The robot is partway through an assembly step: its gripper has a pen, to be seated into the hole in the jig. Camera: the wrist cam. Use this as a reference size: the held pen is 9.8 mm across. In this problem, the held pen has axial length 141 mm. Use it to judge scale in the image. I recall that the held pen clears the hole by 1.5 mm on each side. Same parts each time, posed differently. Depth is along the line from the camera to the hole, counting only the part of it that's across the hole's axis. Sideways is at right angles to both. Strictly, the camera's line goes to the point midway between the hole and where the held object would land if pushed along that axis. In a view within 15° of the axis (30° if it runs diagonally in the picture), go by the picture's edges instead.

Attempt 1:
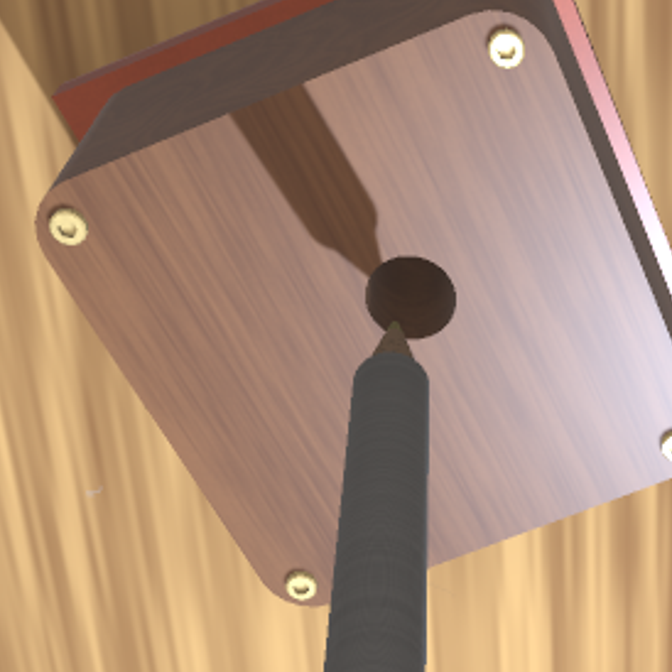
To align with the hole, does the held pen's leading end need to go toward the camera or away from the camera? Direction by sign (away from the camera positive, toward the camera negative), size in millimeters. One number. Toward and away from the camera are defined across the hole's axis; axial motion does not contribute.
-1.4

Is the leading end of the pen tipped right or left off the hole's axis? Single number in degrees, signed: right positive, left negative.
-1.3

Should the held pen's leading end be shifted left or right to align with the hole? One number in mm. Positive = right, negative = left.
1.8

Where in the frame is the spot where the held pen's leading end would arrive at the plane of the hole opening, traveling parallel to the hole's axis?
[397, 305]

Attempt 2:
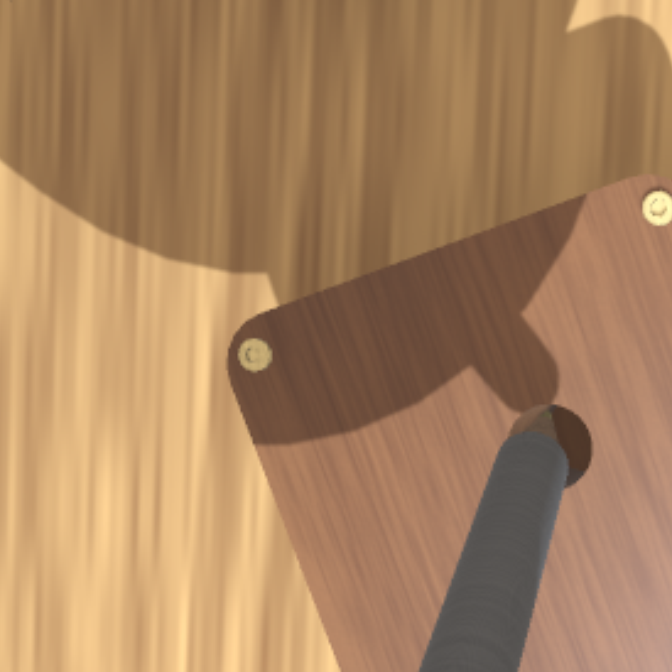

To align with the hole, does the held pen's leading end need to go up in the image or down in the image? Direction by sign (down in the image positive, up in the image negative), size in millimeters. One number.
5.1

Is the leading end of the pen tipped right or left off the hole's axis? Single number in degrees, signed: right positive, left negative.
-4.0

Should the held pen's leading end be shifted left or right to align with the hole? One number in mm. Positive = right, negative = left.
-0.3

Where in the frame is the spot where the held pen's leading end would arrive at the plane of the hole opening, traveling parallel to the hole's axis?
[551, 413]

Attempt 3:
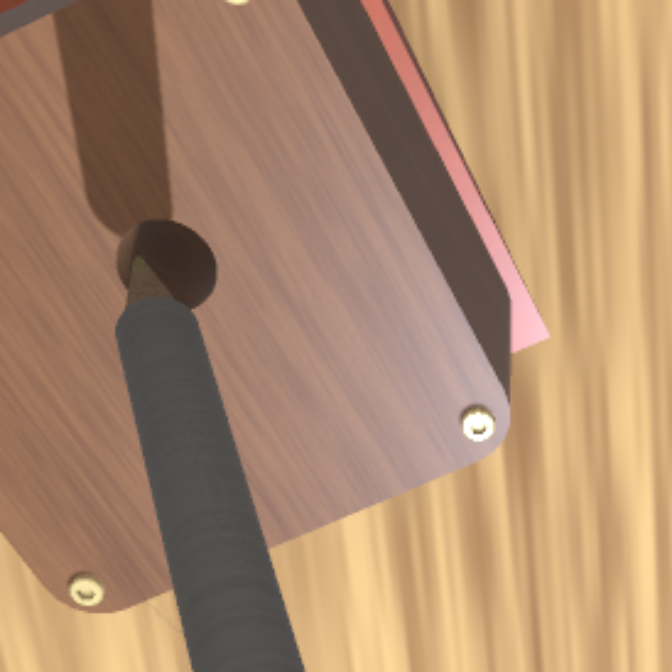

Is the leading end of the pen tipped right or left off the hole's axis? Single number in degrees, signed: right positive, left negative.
-19.1

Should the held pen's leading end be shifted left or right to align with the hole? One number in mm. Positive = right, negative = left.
3.4

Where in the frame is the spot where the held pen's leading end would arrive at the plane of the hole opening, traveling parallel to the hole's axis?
[141, 255]

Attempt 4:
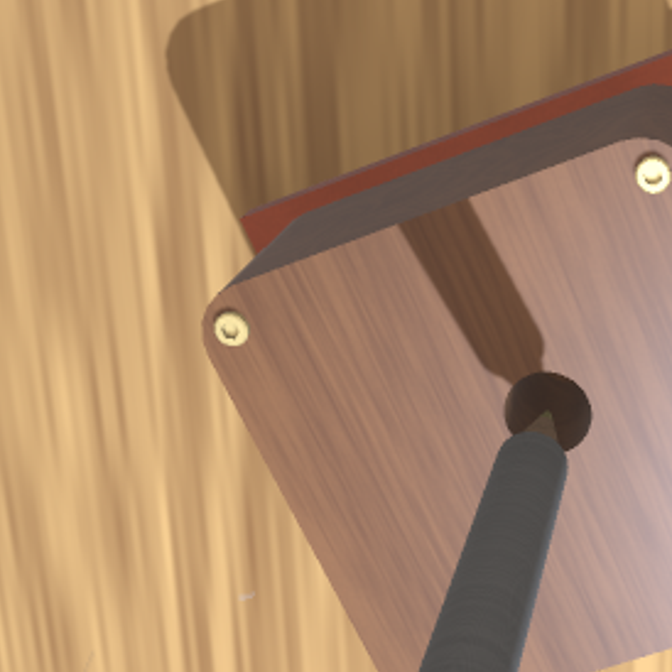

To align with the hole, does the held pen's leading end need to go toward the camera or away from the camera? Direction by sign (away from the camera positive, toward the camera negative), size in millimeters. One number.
0.0

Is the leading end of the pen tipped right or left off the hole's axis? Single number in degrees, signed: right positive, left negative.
0.0

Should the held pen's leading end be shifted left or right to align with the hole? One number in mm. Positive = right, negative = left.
0.0

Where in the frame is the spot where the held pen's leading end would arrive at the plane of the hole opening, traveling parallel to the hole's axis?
[547, 413]

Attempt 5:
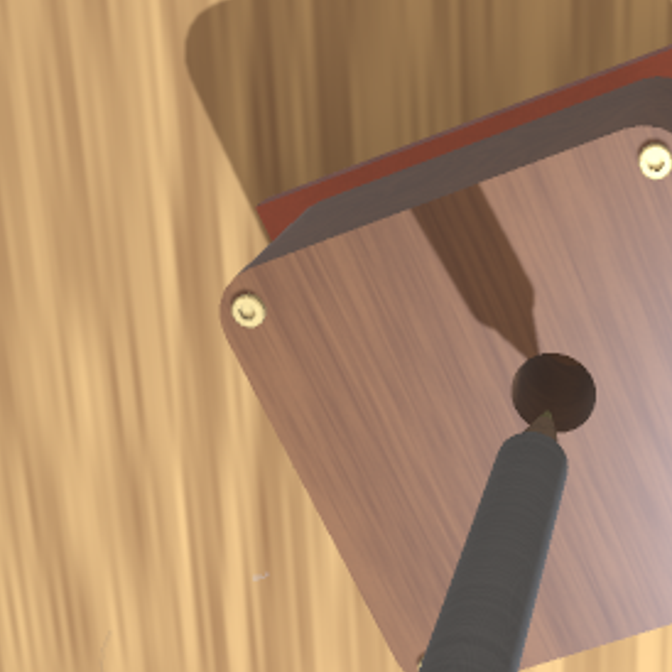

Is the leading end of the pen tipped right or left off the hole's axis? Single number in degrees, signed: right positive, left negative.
-0.3

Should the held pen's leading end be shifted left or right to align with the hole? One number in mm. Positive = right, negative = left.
-0.1

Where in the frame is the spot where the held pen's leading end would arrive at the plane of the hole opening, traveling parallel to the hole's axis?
[554, 393]

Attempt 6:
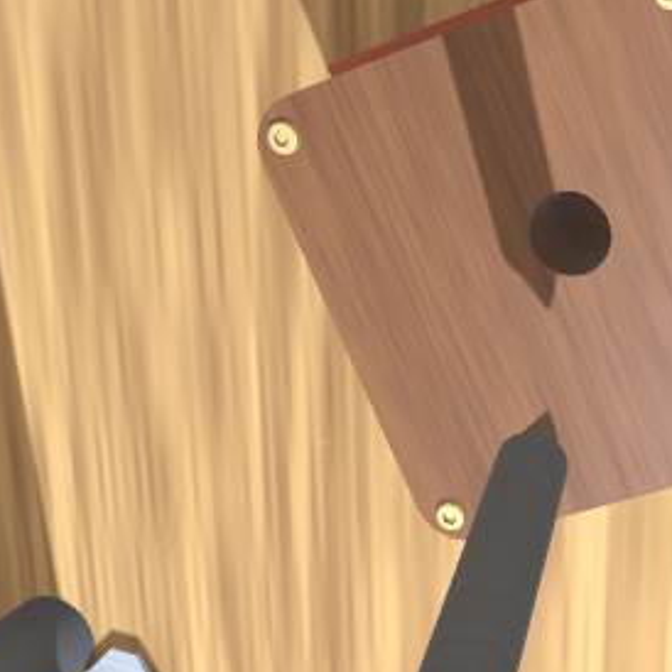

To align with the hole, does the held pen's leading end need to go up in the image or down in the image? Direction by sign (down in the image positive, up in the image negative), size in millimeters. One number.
-21.5

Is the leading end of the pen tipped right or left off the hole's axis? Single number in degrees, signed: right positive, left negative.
-9.3

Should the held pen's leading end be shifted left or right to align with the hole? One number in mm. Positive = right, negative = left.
-1.2

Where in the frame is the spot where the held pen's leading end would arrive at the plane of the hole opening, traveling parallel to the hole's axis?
[582, 371]

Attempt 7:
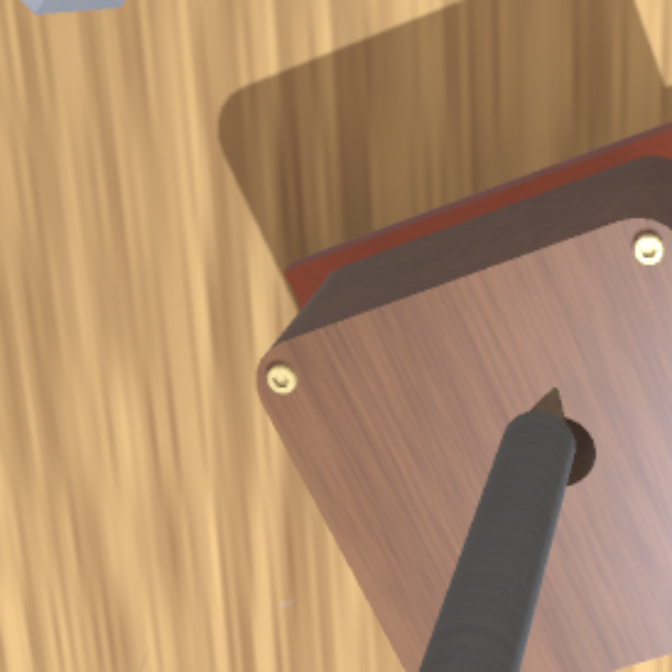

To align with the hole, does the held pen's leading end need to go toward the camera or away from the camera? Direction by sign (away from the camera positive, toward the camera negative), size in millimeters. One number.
21.4

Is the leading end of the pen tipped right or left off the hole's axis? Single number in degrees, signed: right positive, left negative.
0.0

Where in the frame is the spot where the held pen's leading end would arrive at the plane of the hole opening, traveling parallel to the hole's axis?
[573, 329]

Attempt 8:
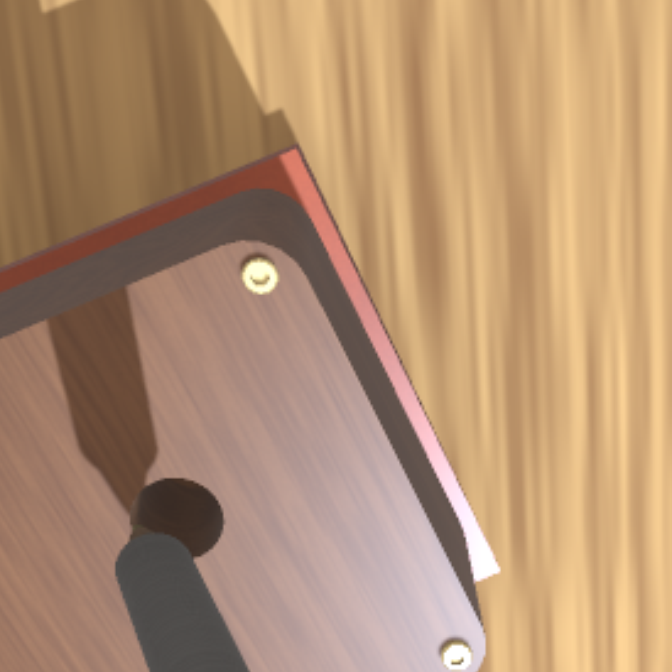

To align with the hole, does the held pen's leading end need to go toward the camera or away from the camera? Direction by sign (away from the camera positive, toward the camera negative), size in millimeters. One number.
-2.1

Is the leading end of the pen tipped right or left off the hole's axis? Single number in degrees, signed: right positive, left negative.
-11.3

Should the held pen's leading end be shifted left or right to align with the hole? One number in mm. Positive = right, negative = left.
4.9

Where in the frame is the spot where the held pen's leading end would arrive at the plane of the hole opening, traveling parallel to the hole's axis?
[138, 523]
